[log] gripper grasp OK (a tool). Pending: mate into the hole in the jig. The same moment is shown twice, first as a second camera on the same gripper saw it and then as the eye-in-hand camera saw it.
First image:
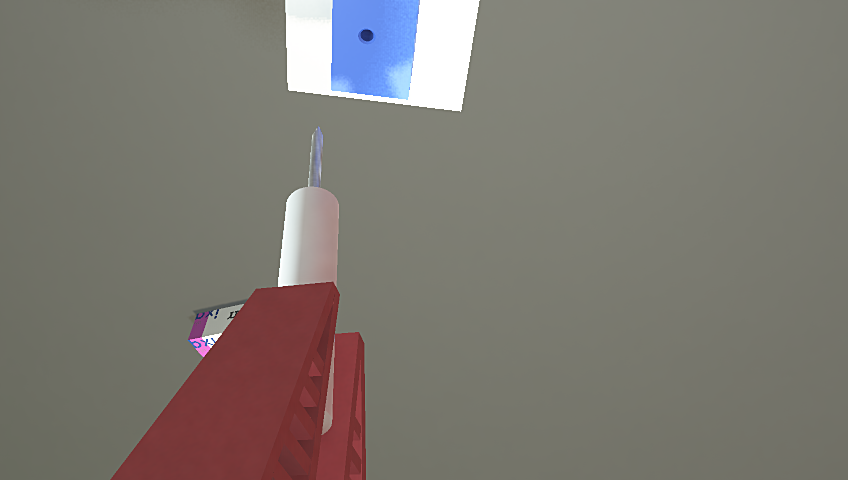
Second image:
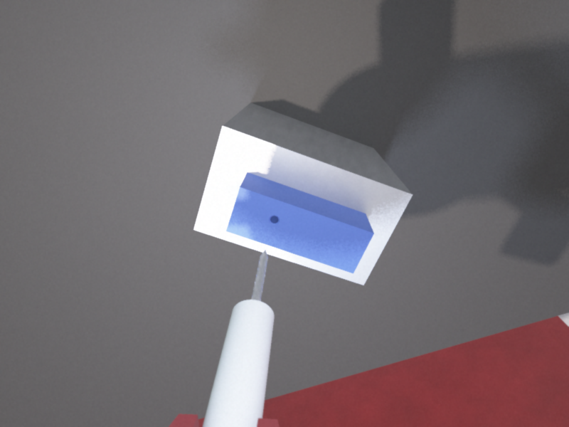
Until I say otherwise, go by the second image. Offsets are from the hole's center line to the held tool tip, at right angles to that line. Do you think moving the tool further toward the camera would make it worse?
Yes
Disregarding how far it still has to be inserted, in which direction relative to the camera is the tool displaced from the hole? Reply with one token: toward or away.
toward
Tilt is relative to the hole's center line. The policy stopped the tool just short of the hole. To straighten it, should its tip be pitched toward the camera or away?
Its tip should be pitched away from the camera.
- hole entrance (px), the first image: (366, 36)
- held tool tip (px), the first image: (318, 126)
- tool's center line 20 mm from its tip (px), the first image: (313, 196)
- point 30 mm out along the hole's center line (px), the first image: (347, 118)
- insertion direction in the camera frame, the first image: [0.06, -0.70, 0.71]
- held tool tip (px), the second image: (265, 250)
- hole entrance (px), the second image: (274, 220)
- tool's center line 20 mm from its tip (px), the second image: (254, 306)
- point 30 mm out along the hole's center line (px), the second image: (266, 266)
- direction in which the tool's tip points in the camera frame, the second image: [0.06, -0.51, 0.86]
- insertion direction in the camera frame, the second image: [0.04, -0.40, 0.92]
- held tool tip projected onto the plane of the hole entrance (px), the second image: (273, 205)
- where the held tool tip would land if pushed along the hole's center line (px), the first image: (341, 41)
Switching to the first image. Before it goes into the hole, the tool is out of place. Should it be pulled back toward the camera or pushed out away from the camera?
Pulled back
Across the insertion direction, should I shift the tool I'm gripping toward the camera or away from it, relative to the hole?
I should shift it toward the camera.
